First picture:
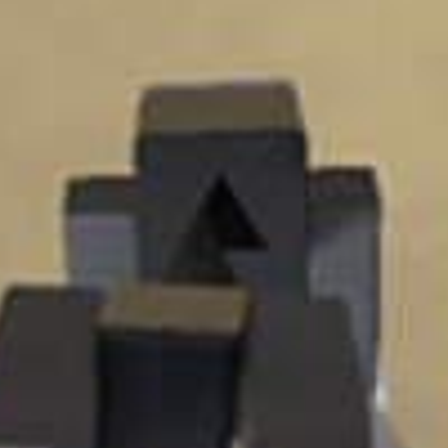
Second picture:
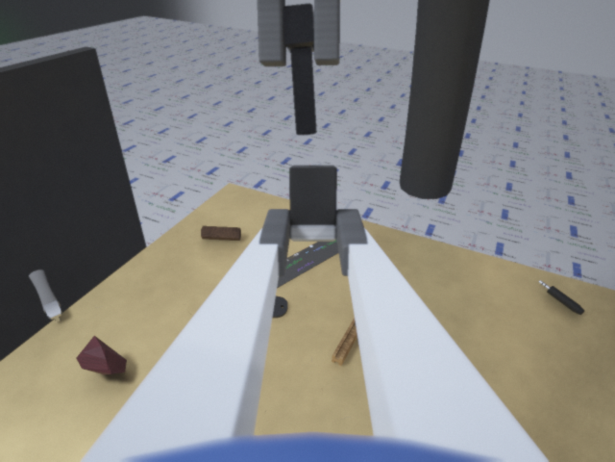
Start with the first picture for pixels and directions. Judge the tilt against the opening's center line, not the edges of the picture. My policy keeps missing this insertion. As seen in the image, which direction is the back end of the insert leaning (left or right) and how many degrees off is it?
Left, 4 degrees
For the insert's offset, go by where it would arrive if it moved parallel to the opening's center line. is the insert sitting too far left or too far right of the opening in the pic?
too far left
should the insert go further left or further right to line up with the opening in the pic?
further right
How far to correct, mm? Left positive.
-2.2 mm
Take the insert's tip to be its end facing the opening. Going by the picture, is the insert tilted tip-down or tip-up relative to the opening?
tip-down
